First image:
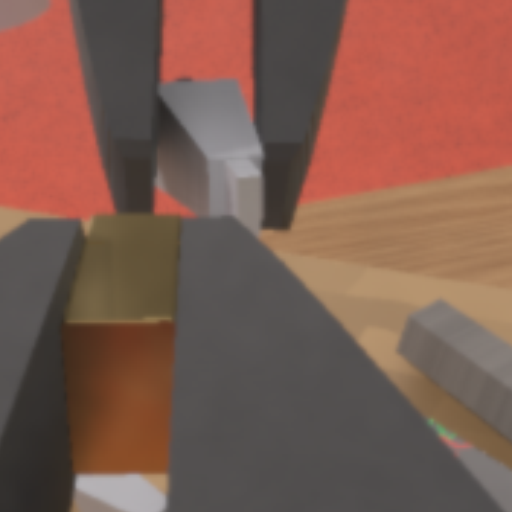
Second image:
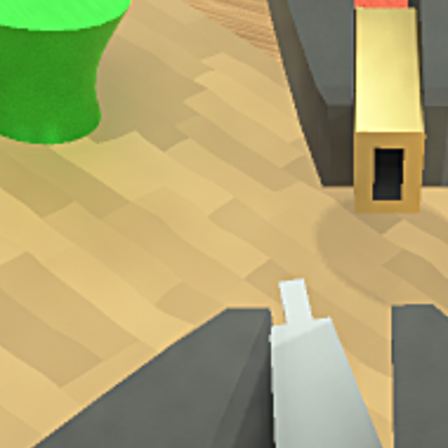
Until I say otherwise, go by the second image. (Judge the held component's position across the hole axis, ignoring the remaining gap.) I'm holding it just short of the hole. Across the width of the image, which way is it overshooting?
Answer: To the left.
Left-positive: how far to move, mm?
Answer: -11.6 mm
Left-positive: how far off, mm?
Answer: 11.6 mm
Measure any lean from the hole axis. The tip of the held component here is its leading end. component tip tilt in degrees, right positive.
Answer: -11
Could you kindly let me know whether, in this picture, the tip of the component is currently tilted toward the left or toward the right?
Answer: The tip is tilted toward the left.
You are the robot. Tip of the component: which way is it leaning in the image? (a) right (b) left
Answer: b
